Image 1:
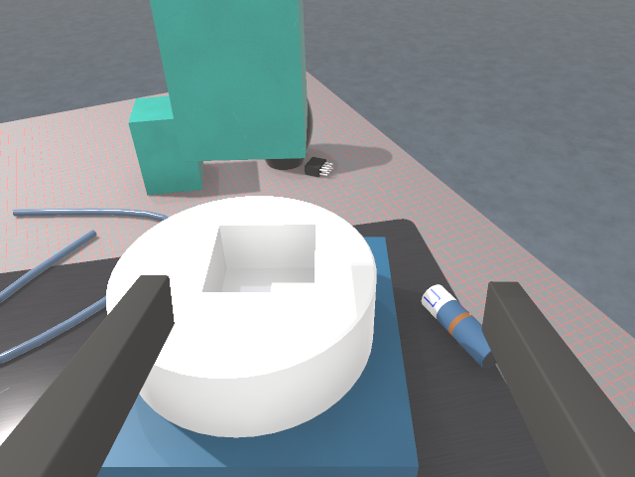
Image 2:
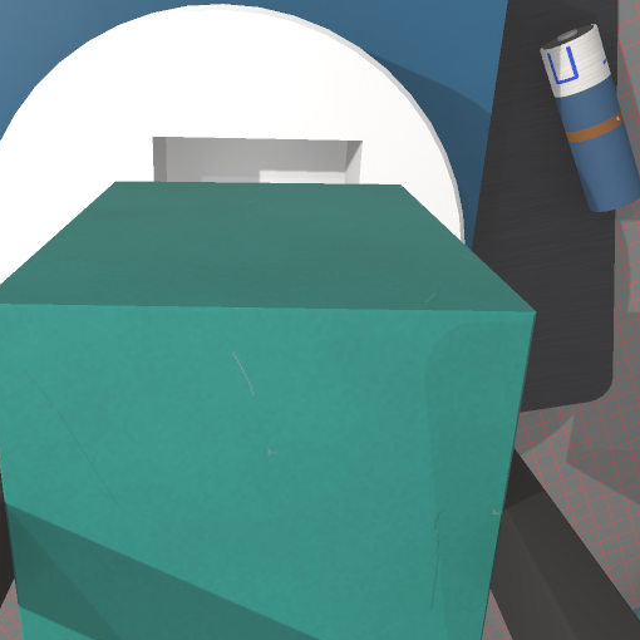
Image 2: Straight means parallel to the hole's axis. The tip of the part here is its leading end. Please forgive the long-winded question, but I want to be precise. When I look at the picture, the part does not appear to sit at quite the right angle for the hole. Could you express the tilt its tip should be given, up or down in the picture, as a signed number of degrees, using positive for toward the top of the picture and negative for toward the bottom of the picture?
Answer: +2°

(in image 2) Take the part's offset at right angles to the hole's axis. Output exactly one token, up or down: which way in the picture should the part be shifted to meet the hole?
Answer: down
